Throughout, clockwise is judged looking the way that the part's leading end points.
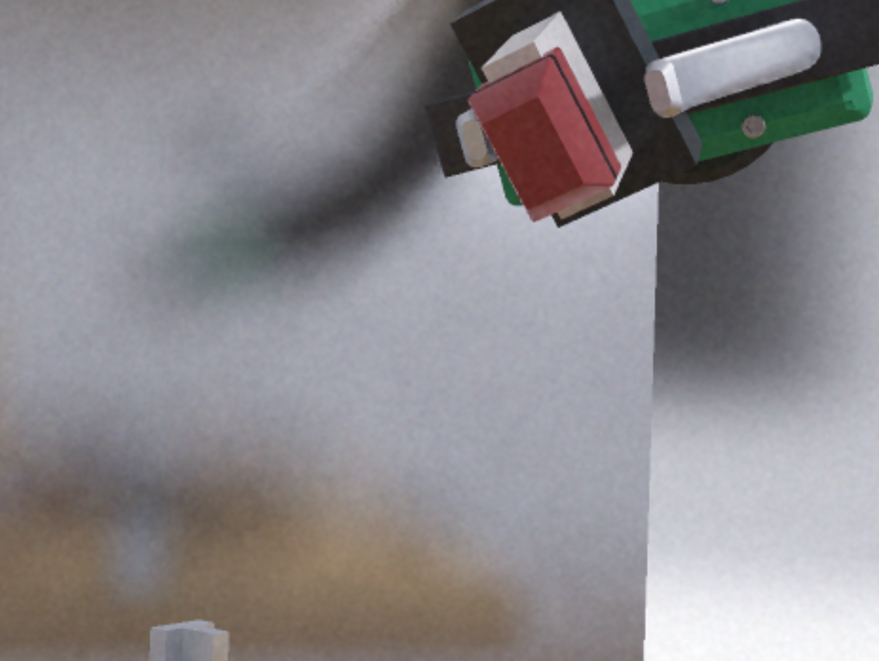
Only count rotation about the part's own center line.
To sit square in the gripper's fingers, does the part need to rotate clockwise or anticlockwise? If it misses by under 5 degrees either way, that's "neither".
Anticlockwise
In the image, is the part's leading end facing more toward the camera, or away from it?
Toward
